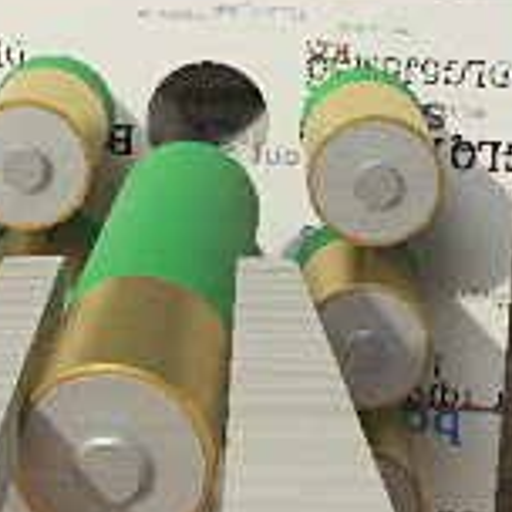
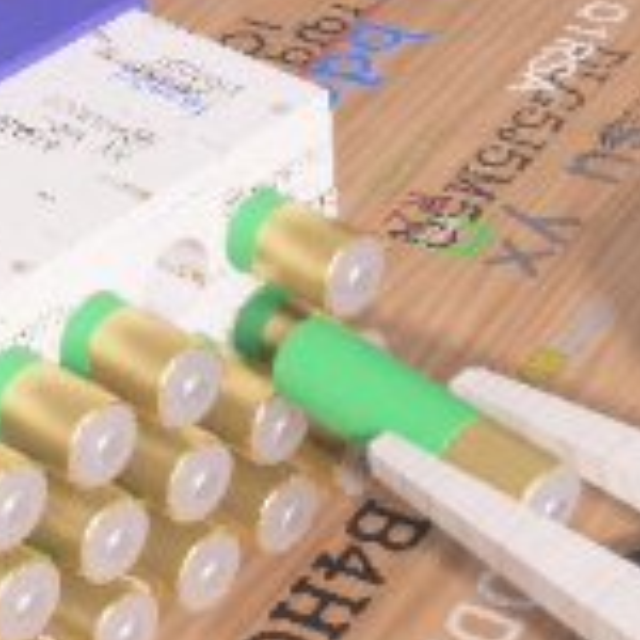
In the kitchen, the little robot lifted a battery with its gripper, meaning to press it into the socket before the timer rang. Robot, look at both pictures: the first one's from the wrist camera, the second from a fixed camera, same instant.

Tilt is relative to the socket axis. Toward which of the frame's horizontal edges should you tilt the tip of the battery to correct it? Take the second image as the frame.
Toward the bottom edge

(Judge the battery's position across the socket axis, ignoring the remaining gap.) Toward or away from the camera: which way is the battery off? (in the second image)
Away from the camera

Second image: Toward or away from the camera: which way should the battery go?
Toward the camera

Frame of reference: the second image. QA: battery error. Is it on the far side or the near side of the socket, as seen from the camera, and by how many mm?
Far side, 0.8 mm

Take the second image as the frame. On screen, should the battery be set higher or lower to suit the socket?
higher

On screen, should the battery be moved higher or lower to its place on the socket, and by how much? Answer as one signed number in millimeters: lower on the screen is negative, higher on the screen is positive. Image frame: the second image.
+1.6 mm

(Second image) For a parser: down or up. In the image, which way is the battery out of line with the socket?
down
